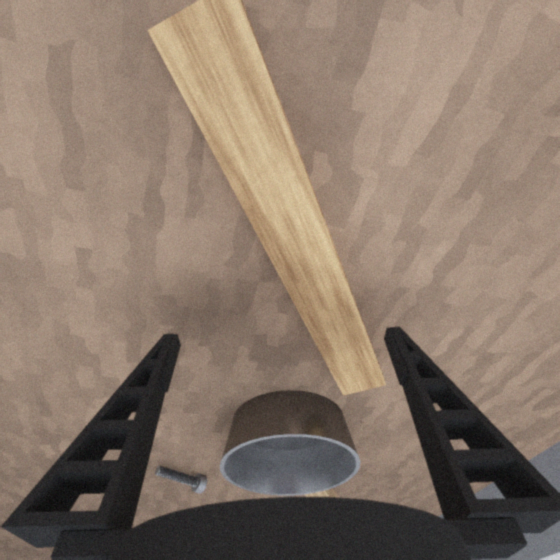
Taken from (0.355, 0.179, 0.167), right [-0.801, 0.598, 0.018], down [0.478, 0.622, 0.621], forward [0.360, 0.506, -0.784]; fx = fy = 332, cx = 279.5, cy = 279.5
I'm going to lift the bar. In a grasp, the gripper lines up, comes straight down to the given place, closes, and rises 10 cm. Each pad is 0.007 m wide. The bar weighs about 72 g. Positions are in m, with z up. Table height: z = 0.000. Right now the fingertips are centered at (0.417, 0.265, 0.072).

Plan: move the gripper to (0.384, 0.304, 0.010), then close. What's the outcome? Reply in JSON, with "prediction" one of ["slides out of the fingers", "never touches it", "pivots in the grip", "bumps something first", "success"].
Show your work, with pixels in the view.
Open fingertips: (289, 272) and (436, 267)
Their height above the table: 0.010 m
Way in: a finger hits the bar at (289, 270).
Answer: {"prediction": "bumps something first"}

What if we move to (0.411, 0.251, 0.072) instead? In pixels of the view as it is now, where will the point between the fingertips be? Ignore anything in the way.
(272, 310)
